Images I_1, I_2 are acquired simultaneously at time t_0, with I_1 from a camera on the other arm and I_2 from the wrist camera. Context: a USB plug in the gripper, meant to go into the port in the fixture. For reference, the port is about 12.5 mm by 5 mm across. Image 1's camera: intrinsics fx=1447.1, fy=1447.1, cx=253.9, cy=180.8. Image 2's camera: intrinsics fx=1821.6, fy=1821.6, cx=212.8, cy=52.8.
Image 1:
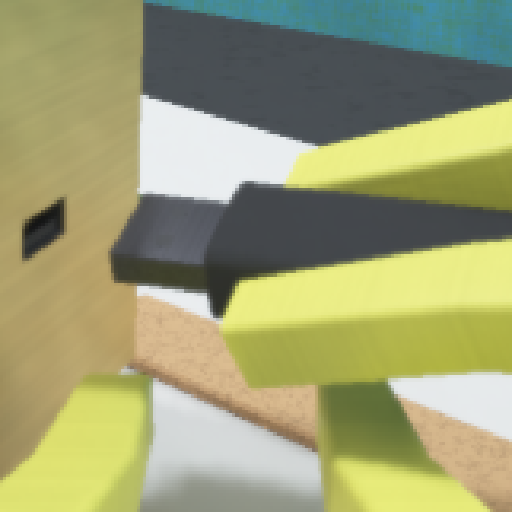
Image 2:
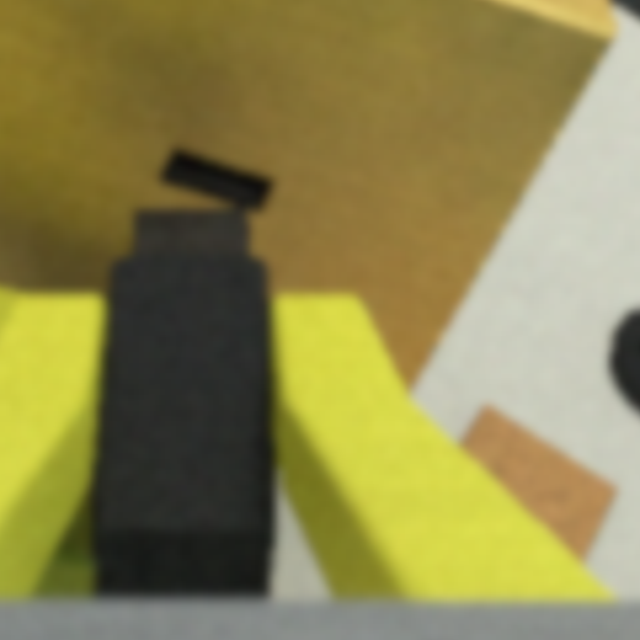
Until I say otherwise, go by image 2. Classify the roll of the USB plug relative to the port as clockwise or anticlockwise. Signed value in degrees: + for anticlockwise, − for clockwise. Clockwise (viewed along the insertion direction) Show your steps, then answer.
Across its tip, its midline runs from (135, 223) to (248, 224)
Matched to the port, that would run from (138, 206) to (244, 241)
So it's rolled about 21° anticlockwise
Final answer: 21
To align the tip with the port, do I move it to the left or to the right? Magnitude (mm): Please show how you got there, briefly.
Tip at (191, 224), port at (217, 180)
Gap along the axis ≈ 12.2 mm
Pushed straight in, it lands at (193, 159)
Its miss has a component of 24.2 px to the left
Scale that way ≈ 8.96 px/mm
Offset = 24.2 / 8.96 = 2.7 mm
Final answer: 2.7 mm right
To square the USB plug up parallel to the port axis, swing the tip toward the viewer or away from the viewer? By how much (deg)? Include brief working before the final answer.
Tip at (191, 224)
30 mm back along its center line: (186, 411)
If it were straight, that would be at (188, 416)
The difference has a component of 4.6 px toward the viewer
At about 8.38 px/mm, that's 4.6 / 8.38 = 0.5 mm
Its tail end leans asin(0.5 / 30) = 1° that way, so its tip points away from the viewer
Final answer: 1° toward
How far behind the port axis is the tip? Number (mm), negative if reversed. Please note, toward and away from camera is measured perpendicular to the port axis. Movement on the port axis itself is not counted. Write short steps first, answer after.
Image 2: tip at (191, 224), port at (217, 180)
Image 1: tip at (128, 236), port at (45, 228)
Let g be the gap along the axis, d the offset away from image 2's camera, and s the offset to the right in image 2
s ≈ -2.7 mm
In image 2 it looks 4.5 mm out along the axis: 0.56 g + 0.83 d + 0.01 s = 4.5
In image 1 it looks 9.7 mm out along the axis: 0.92 g + 0.25 d + 0.3 s = 9.7
Solving: g = 12.2 mm, d = -2.8 mm
Final answer: -2.8
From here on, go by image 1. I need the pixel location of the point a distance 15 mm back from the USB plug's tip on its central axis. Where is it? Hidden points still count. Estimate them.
(250, 251)
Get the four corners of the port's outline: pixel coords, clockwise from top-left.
(23, 222), (65, 195), (65, 233), (22, 263)
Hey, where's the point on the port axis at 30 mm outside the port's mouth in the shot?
(281, 260)
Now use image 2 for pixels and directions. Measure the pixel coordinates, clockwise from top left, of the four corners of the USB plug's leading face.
(134, 206), (249, 206), (248, 241), (135, 241)
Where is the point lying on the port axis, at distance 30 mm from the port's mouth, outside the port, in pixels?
(217, 354)
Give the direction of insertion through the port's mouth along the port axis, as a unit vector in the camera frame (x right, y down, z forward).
[0.00, -0.50, 0.86]
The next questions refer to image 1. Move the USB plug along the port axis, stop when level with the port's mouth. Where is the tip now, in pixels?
(32, 223)
